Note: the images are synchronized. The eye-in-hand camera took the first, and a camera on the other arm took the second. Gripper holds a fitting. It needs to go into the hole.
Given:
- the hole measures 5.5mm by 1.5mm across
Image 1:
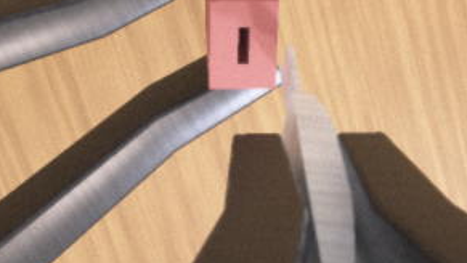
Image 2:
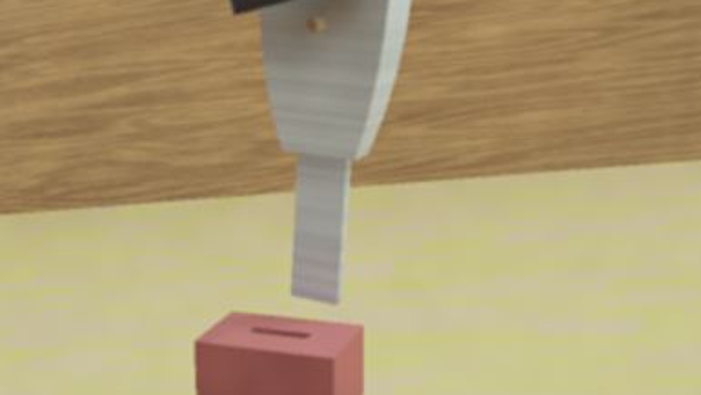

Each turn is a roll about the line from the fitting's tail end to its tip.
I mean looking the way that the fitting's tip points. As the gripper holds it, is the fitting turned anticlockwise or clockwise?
clockwise
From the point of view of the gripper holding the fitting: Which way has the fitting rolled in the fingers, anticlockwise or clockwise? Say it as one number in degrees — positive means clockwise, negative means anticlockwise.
8
